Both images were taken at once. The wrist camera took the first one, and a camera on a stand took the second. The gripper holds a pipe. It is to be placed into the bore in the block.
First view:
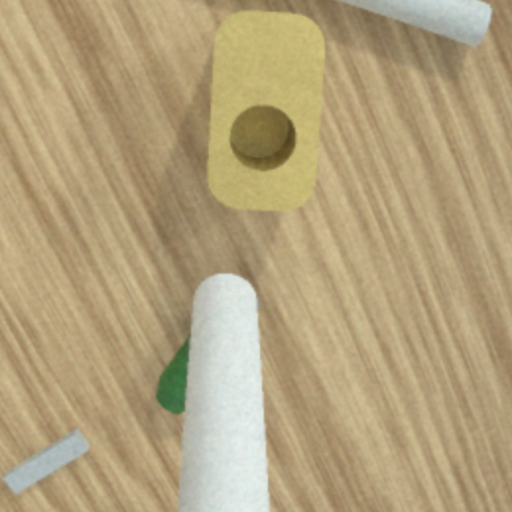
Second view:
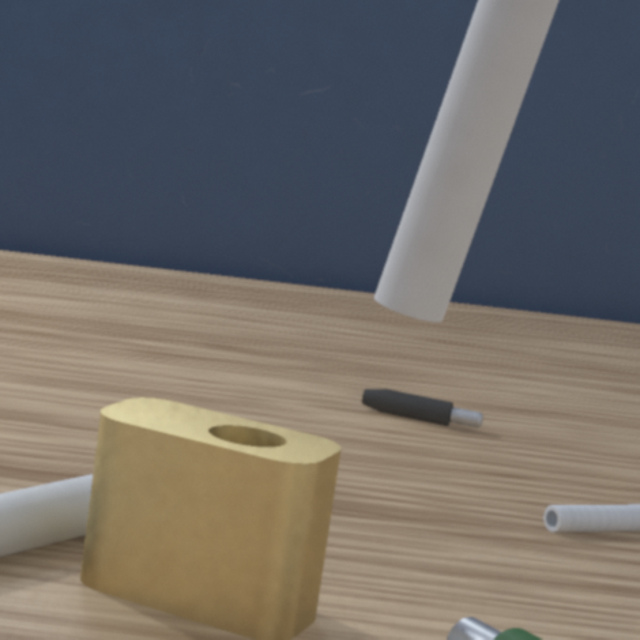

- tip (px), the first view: (225,301)
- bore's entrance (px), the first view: (263,138)
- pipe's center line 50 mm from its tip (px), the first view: (223,437)
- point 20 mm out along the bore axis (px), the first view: (267,147)
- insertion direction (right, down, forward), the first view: [0.00, -0.30, 0.95]
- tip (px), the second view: (408,308)
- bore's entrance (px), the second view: (247,436)
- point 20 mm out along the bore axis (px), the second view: (259,350)
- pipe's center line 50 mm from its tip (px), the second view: (490,77)
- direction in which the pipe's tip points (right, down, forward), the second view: [-0.27, 0.93, 0.25]
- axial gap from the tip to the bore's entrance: 0.037 m
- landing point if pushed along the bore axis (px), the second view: (381,479)
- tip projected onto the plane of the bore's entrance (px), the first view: (224,259)
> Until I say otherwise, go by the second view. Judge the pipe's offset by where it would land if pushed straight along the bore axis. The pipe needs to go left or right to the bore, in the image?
Left
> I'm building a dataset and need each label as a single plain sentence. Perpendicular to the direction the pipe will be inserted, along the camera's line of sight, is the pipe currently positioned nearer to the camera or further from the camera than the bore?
It is positioned nearer to the camera.
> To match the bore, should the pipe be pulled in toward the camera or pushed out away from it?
Pushed out
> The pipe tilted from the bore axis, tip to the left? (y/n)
yes
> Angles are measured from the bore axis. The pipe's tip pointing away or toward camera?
away
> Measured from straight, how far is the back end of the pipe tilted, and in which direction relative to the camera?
3°, toward the camera
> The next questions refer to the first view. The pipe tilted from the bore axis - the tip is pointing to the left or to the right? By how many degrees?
0°
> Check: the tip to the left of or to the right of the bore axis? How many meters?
left, 0.010 m
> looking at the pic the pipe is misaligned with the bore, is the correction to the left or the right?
to the right
